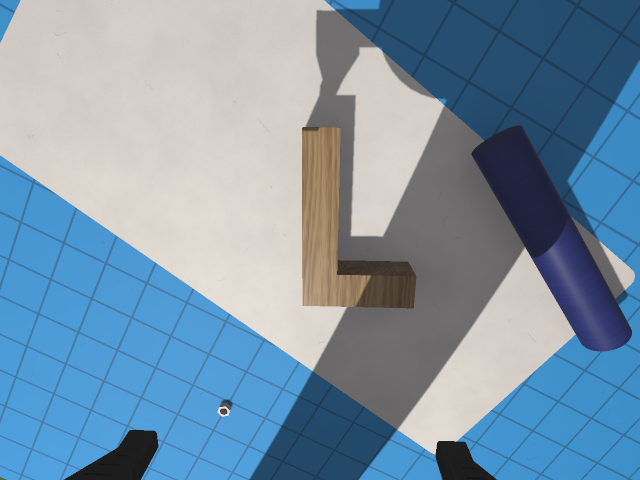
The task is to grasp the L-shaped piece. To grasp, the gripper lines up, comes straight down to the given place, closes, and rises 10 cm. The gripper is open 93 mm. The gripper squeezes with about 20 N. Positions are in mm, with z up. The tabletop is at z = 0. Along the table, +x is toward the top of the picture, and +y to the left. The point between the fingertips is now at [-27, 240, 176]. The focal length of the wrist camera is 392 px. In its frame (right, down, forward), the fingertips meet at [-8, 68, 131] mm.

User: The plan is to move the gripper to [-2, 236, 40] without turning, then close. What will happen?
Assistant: The fingers miss it, and close on air.
